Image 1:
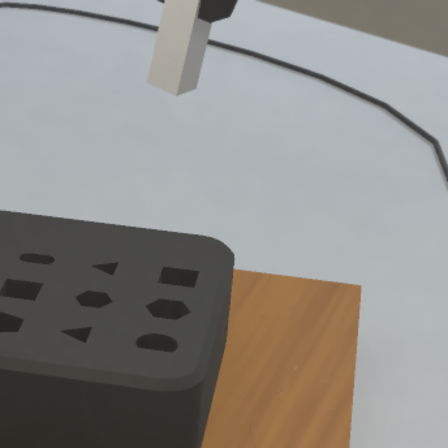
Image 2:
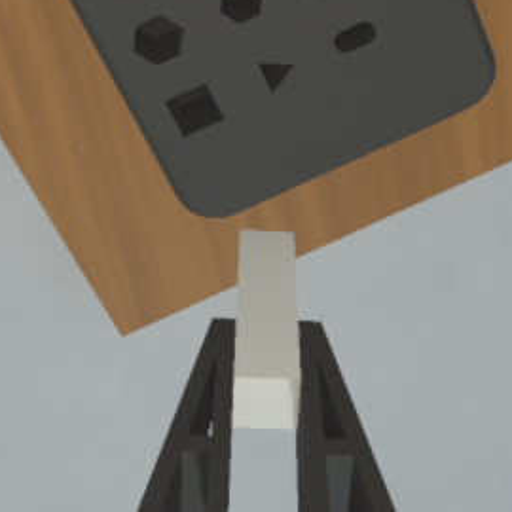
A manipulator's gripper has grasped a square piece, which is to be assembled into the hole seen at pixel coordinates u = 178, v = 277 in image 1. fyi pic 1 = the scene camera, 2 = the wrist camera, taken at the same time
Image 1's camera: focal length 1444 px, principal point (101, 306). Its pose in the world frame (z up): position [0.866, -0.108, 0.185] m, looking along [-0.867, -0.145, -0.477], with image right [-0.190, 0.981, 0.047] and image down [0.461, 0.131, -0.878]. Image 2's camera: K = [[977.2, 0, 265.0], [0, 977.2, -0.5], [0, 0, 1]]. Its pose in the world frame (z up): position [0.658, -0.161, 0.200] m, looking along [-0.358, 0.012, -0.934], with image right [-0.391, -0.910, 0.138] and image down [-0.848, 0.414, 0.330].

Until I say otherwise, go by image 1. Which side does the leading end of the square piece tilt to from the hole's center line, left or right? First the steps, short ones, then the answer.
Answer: Leading end at (171, 85)
10 mm back along its center line: (181, 41)
If it were straight, that would be at (174, 40)
The difference has a component of 7.0 px right
At about 4.79 px/mm, that's 7.0 / 4.79 = 1.5 mm
Its tail end leans asin(1.5 / 10) = 9° that way, so its leading end points left
=> left

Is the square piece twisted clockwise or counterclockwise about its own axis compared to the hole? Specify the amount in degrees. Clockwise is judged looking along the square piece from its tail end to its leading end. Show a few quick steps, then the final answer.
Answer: Across its leading end, its midline runs from (156, 79) to (186, 92)
Matched to the hole, that would run from (153, 81) to (189, 90)
So it's rolled about 25° clockwise
=> 25 degrees clockwise

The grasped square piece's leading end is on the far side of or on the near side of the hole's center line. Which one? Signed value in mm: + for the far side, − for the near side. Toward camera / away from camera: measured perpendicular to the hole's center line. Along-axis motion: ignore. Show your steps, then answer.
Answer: Image 1: leading end at (171, 85), hole at (178, 277)
Image 2: leading end at (265, 253), hole at (194, 110)
Let g be the gap along the axis, d the offset away from image 1's camera, and s the offset to the right in image 1
s ≈ -4.7 mm
In image 1 it looks 40.4 mm out along the axis: 0.89 g + 0.46 d = 40.4
In image 2 it looks 22.1 mm out along the axis: 0.44 g + 0.83 d + 0.35 s = 22.1
Solving: g = 42.2 mm, d = 6.3 mm
=> 6.3
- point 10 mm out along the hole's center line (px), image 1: (181, 236)
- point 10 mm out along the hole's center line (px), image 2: (198, 135)
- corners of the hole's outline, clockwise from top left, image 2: (164, 101), (205, 82), (224, 119), (183, 137)
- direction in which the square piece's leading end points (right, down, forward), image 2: [0.00, -0.38, 0.92]
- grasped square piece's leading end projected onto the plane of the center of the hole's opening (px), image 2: (234, 123)
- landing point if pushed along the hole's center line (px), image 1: (158, 262)
